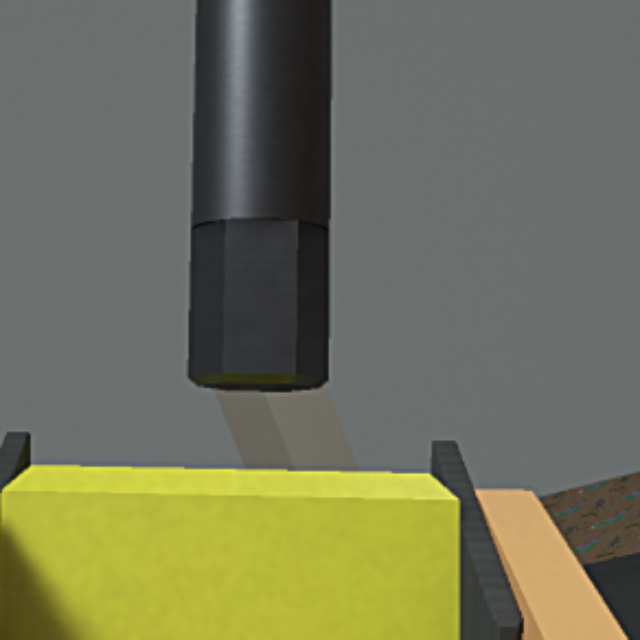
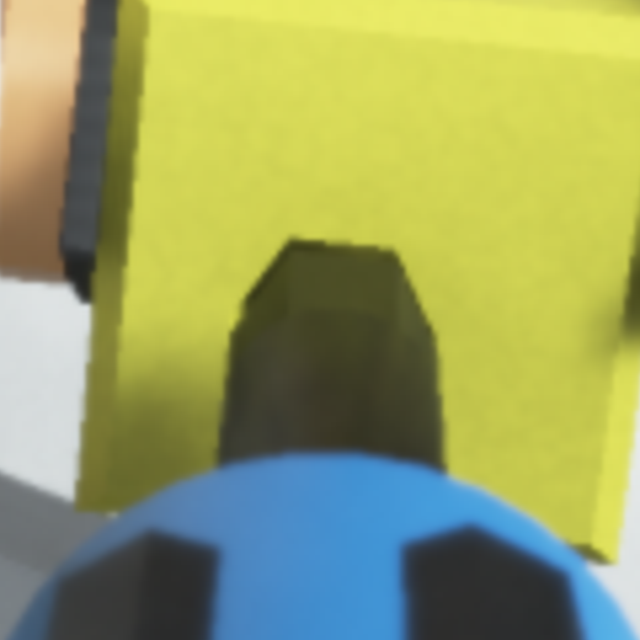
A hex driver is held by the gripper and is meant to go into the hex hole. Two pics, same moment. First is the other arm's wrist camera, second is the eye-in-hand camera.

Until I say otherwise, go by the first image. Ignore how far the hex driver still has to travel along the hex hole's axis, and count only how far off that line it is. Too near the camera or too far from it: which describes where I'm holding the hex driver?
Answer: Too near the camera.
